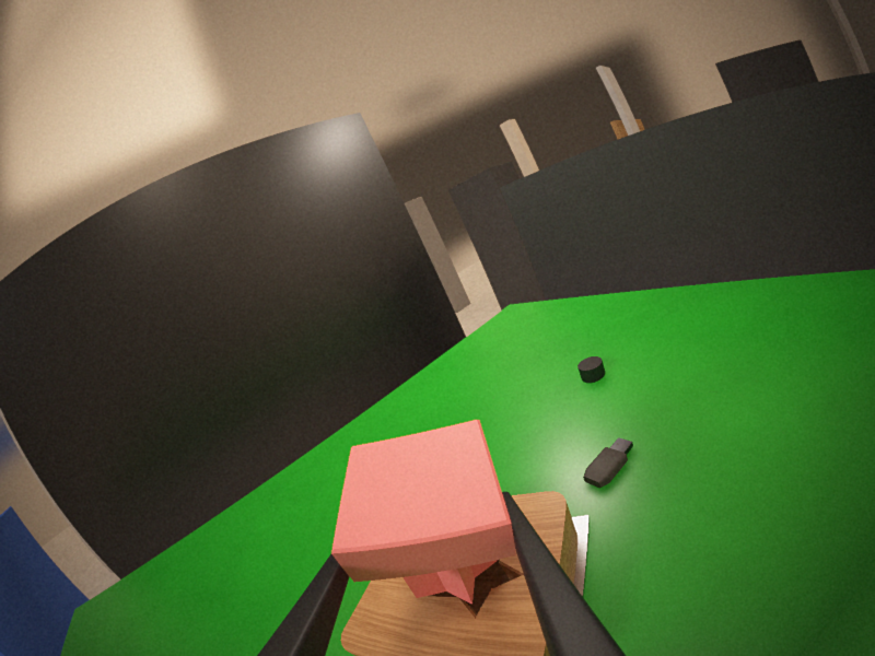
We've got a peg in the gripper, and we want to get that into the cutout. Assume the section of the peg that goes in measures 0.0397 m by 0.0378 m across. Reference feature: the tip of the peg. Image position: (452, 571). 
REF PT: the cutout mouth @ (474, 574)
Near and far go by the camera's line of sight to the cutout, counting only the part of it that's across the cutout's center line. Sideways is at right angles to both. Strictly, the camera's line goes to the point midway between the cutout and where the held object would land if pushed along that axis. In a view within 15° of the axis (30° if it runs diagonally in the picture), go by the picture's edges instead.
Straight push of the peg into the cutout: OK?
Not yet. Swing the peg's tail end 8° left and 9° away from the camera, pivoting on its leading end. Turn it 24° clockwise, as seen from its tail end. Shift the peg 6.7 mm right and 5.1 mm towards the camera. Then push it straight in.
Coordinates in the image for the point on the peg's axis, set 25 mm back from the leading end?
(440, 542)
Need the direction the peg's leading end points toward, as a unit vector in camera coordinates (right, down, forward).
[0.23, 0.91, 0.34]
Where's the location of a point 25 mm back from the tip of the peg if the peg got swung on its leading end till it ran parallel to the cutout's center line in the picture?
(428, 541)
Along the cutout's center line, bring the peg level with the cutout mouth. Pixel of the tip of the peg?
(456, 576)
